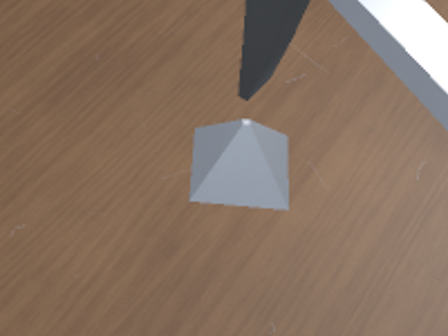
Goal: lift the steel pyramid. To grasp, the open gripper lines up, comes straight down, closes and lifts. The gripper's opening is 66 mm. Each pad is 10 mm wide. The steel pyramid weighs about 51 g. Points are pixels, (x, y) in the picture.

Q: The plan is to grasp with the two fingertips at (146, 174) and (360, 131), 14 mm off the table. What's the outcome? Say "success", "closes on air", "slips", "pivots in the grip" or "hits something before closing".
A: slips
